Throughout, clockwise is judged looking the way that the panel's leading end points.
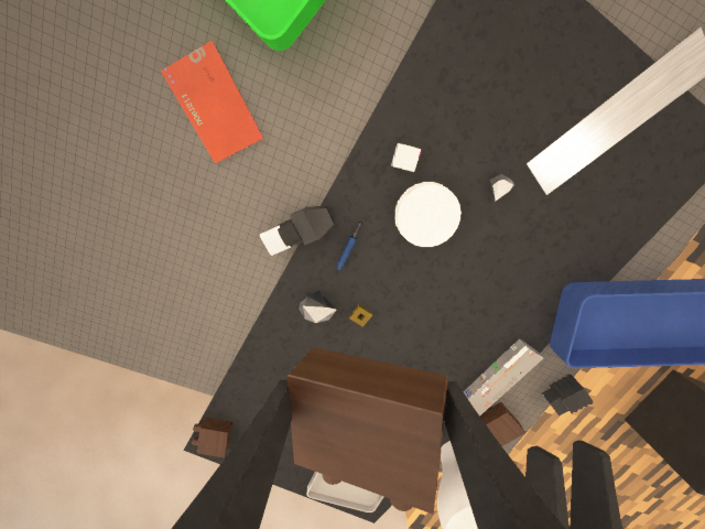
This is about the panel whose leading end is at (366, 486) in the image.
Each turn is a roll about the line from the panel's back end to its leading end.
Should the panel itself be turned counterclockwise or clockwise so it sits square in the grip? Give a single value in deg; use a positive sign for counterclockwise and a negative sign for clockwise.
19
